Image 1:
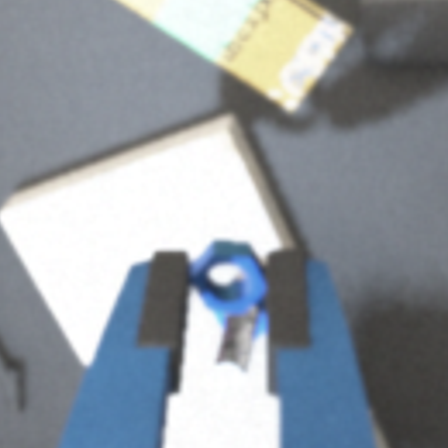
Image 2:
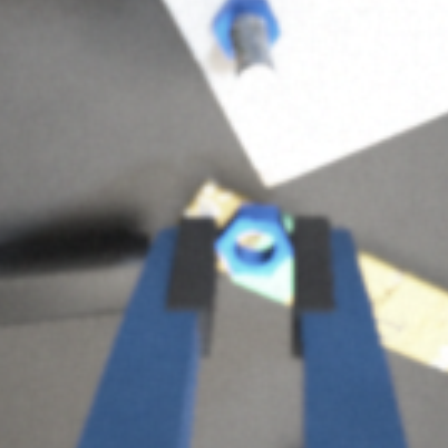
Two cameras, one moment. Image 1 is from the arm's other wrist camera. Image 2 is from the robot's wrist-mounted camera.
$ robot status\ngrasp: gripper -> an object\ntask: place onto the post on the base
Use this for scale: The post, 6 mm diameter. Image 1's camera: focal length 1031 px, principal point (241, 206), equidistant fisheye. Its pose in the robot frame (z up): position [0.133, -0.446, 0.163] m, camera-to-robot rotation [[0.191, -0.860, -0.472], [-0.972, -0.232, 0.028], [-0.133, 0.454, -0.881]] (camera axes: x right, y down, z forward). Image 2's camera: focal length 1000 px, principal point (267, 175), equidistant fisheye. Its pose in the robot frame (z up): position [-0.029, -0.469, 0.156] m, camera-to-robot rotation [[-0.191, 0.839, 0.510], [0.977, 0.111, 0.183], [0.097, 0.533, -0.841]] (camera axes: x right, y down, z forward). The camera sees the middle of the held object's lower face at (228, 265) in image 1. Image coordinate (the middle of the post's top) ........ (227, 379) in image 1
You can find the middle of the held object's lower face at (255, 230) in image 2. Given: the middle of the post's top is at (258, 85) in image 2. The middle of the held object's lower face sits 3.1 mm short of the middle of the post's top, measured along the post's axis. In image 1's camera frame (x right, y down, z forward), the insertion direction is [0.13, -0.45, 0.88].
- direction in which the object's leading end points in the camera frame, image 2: [0.02, -0.50, 0.87]
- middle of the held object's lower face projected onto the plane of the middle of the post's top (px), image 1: (231, 255)
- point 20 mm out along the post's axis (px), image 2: (272, 158)

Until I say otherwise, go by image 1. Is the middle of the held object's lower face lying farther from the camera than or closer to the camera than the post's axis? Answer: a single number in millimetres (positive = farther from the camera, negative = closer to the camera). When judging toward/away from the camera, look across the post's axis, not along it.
-22.7
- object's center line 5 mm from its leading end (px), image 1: (227, 284)
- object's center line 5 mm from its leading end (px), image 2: (254, 249)
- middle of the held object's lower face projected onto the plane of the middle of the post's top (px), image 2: (254, 219)

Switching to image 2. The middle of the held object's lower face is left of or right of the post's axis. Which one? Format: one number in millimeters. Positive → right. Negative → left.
-3.9

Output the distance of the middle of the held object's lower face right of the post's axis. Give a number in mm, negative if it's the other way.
-3.9
